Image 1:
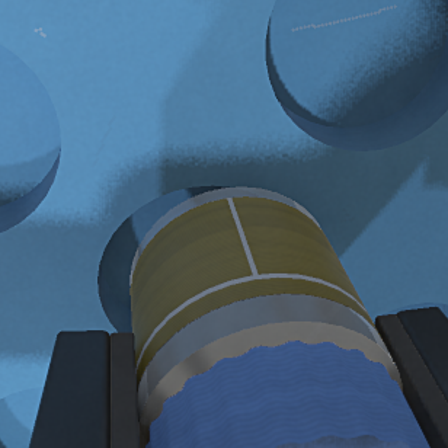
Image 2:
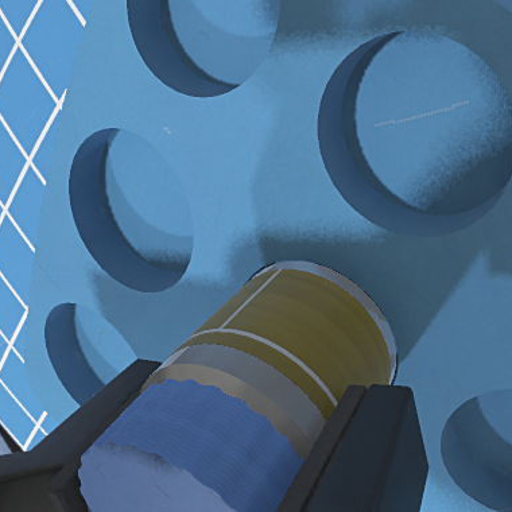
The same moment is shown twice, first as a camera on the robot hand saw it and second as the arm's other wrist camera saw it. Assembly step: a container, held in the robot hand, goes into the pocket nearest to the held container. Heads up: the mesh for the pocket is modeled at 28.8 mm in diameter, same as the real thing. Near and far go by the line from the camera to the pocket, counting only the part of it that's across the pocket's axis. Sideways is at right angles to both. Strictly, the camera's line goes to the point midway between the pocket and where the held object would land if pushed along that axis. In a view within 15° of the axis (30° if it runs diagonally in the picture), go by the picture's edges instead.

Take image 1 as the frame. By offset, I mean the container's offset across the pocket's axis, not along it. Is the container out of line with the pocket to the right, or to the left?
right

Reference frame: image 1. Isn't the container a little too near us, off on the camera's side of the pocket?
Yes

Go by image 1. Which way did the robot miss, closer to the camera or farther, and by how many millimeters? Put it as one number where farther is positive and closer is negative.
-2.5 mm

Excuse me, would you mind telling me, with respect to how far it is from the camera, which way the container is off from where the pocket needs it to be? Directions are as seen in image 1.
Too near the camera
